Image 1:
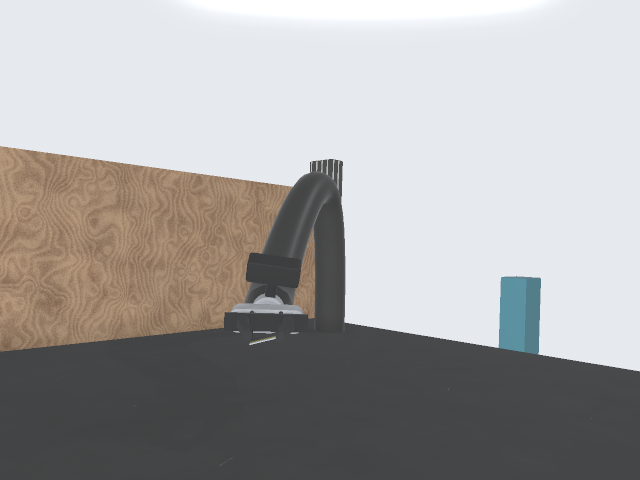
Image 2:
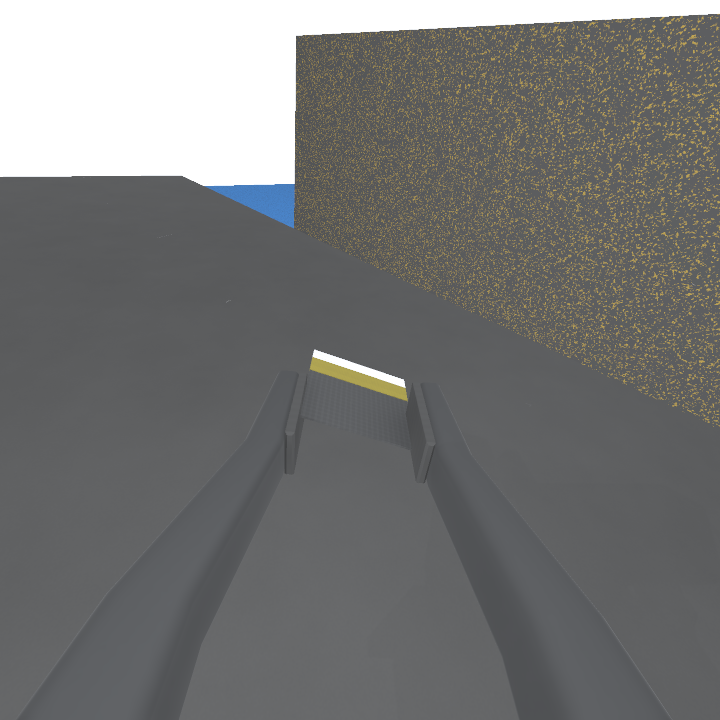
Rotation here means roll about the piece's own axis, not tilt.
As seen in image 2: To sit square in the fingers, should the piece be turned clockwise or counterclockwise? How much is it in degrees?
counterclockwise, 15.4°
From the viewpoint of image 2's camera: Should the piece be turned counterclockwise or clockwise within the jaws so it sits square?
counterclockwise
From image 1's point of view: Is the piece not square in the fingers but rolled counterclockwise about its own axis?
yes
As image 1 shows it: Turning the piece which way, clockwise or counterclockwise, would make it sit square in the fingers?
clockwise
